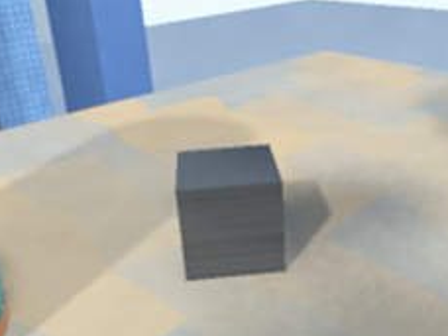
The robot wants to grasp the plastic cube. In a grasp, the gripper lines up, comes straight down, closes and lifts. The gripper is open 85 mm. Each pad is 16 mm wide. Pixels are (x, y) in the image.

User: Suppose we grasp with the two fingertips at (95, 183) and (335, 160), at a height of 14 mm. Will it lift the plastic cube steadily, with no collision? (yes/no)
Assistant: no
